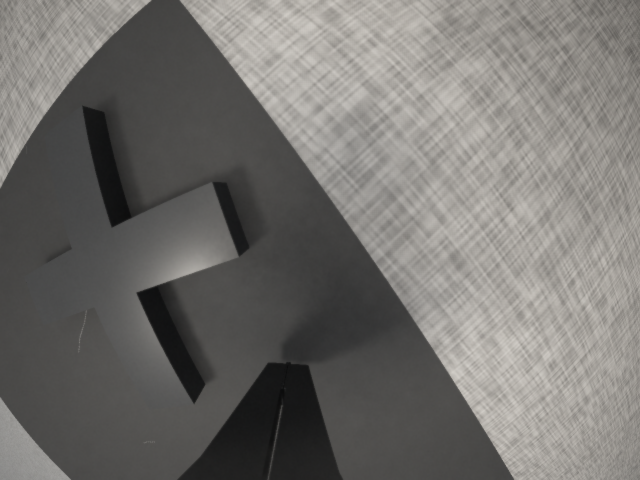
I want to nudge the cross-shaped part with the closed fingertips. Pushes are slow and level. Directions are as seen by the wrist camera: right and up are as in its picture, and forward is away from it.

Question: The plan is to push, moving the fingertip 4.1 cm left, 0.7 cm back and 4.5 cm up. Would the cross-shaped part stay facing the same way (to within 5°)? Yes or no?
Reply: No
